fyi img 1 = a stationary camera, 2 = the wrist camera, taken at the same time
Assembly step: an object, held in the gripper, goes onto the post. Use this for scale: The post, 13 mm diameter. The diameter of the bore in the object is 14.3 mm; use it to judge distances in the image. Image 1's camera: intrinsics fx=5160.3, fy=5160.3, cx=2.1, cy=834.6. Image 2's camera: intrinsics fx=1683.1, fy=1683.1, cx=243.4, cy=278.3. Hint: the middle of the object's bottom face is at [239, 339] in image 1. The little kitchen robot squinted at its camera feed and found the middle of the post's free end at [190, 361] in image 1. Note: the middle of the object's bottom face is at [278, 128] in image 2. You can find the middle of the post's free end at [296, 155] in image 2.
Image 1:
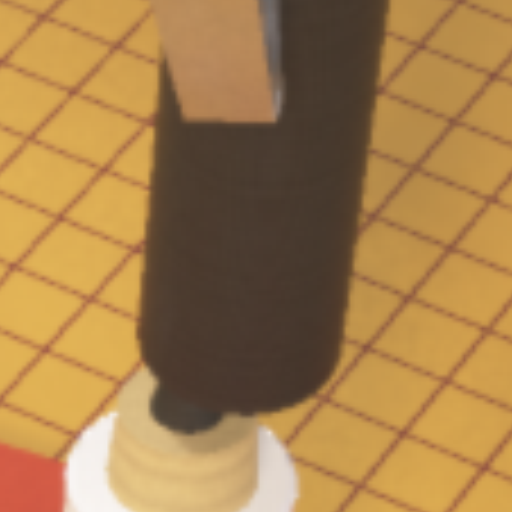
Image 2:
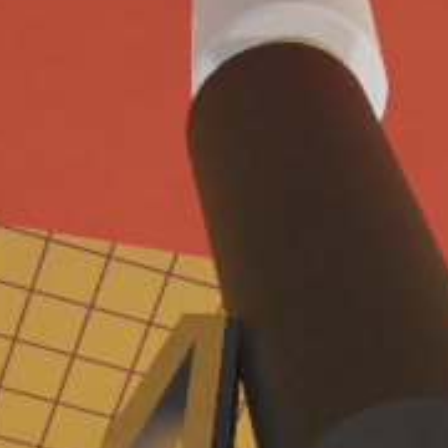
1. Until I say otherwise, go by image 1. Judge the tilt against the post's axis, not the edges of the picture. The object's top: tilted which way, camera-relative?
Toward the camera.
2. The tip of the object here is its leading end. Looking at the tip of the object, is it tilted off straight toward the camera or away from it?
Away
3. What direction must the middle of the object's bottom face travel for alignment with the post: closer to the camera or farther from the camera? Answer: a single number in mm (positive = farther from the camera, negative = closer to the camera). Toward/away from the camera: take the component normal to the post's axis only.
-1.3
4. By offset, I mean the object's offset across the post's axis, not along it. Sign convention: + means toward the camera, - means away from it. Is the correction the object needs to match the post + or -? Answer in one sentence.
The correction is +.
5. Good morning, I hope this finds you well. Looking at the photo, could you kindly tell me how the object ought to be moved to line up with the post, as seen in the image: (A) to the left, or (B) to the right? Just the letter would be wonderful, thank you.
A
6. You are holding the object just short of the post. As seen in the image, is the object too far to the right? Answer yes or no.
Yes
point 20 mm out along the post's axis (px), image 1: [205, 177]
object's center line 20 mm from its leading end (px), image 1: [258, 172]
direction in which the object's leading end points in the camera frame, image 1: [-0.04, 0.59, 0.81]
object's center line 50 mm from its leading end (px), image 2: [388, 444]
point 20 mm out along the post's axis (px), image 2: [308, 265]
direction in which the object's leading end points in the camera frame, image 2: [-0.13, -0.49, 0.86]
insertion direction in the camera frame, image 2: [-0.02, -0.52, 0.85]
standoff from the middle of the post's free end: 1.7 mm
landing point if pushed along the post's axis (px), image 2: [277, 120]
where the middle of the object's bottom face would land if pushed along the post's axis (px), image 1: [238, 354]
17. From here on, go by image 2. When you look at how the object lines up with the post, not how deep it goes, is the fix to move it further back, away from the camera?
Yes
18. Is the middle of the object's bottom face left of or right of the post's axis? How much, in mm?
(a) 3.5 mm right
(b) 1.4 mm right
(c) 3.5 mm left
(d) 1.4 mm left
d
